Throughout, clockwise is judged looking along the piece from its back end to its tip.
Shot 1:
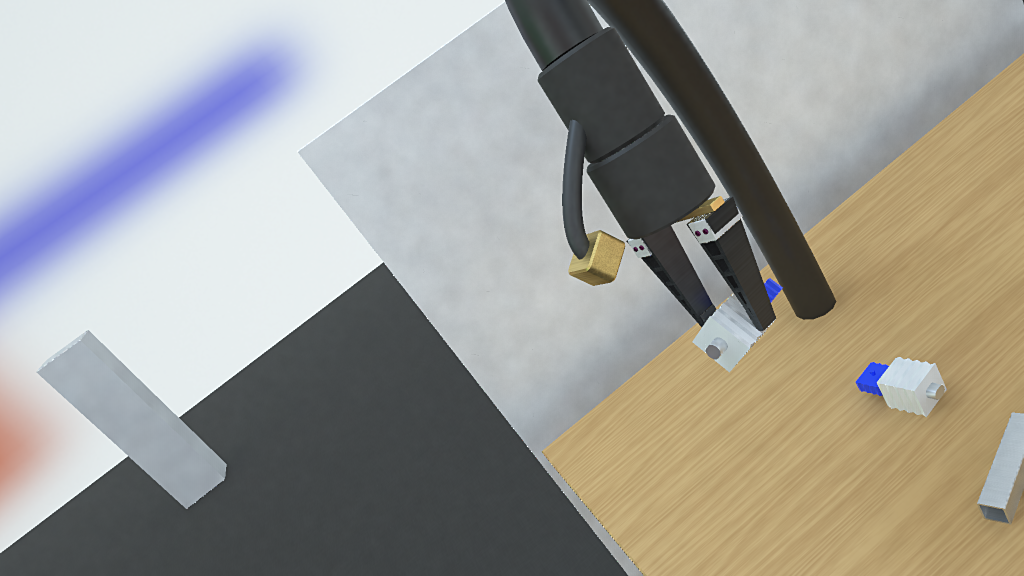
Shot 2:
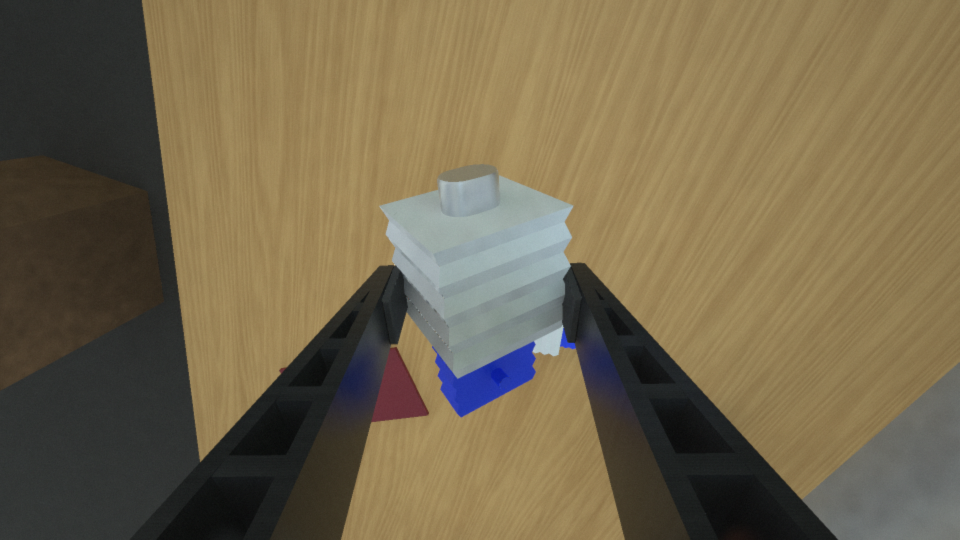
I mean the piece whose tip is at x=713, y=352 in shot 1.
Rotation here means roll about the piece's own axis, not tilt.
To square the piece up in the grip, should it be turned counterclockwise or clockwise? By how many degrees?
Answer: counterclockwise, 31 degrees

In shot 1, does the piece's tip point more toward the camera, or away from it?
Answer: toward

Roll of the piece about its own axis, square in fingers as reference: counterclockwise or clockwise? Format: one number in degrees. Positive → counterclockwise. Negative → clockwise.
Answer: -31
